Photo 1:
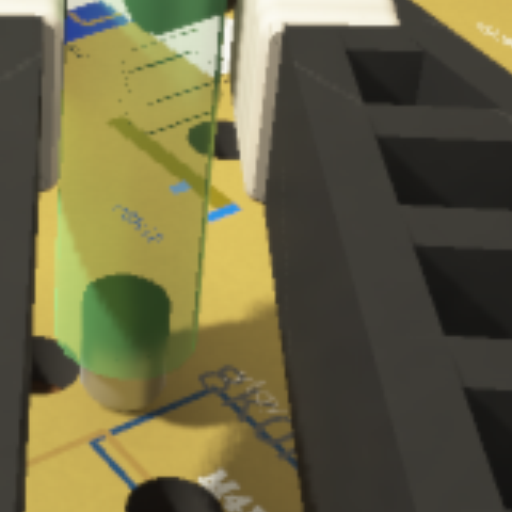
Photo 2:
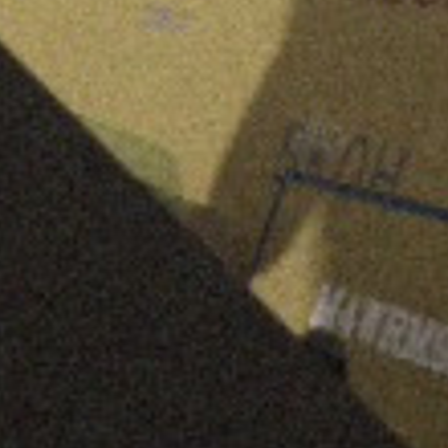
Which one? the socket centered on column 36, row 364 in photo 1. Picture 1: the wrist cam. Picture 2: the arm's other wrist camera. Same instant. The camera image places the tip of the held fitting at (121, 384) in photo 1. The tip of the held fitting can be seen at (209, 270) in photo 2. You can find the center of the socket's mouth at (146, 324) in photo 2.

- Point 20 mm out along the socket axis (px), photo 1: (41, 167)
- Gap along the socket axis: 0.6 mm
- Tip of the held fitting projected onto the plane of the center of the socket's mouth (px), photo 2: (217, 273)
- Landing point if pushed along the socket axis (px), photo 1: (121, 389)
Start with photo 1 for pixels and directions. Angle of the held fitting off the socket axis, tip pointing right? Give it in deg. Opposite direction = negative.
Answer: 0
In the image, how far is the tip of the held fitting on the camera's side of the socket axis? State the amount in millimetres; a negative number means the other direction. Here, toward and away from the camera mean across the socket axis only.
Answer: 2.1
